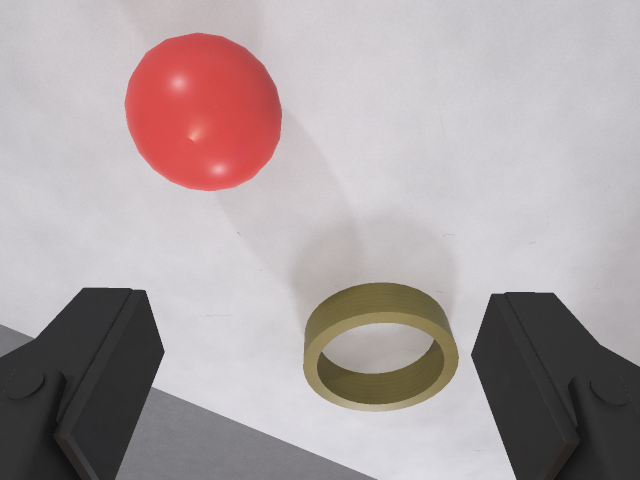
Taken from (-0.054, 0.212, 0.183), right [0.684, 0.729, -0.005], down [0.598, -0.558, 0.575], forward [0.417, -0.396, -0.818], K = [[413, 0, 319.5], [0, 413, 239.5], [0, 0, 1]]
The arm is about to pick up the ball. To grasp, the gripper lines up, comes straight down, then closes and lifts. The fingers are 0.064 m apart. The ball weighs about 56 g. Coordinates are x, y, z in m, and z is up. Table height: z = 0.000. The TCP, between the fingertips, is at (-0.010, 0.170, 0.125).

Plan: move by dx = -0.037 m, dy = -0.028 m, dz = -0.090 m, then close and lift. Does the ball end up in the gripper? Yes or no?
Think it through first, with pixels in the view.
Open fingertips: (109, 125) and (283, 127)
Their height above the table: 0.035 m
Way in: clear.
The fingers overlap it by 0.021 m from their tips.
Width at the pads: 0.054 m
Once gripped, the pads press on it about 10° from head-on.
Weight: about 56 g
Center of mass: (207, 116), 0.002 m horizontally from the middle of where it's gripped
The pads can hold that.
Answer: Yes

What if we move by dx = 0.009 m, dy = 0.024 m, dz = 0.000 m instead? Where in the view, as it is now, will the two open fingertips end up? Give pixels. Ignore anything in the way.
(272, 282) and (620, 286)

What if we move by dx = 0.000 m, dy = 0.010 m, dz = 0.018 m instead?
(155, 378) and (576, 383)

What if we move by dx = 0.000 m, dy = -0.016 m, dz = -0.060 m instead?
(187, 213) and (380, 215)

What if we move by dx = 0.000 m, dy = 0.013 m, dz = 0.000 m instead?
(196, 288) and (541, 291)
